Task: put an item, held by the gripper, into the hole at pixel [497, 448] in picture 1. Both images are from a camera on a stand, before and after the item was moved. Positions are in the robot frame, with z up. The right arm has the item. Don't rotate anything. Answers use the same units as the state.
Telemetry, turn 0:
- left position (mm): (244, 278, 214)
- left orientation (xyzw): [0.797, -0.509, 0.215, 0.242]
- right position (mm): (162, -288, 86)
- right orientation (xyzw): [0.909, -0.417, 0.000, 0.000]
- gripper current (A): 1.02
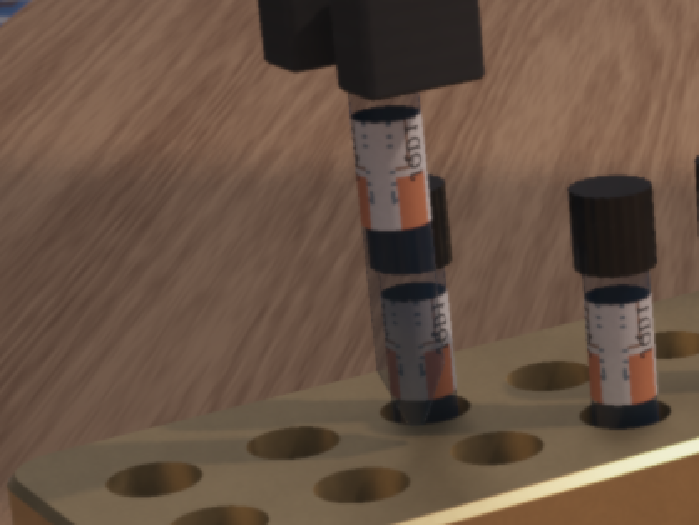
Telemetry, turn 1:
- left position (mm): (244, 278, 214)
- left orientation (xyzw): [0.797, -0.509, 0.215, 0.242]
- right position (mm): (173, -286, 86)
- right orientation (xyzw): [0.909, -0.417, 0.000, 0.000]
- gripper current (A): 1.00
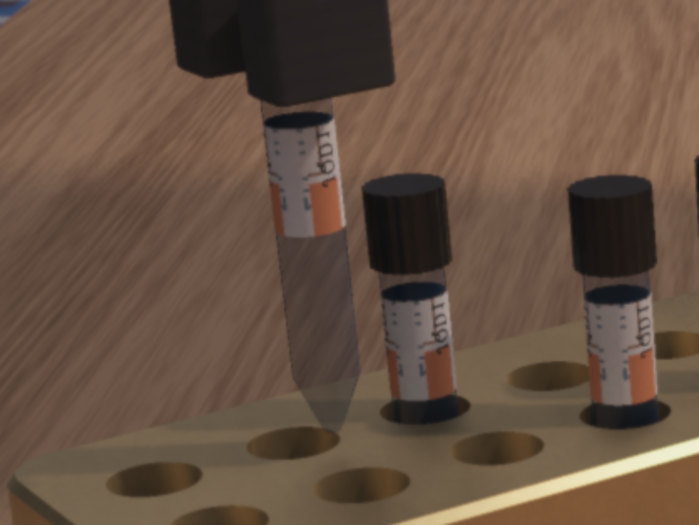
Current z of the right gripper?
86 mm
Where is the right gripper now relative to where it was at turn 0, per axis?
(11, 2, 0)
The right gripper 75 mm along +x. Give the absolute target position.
(248, -286, 86)
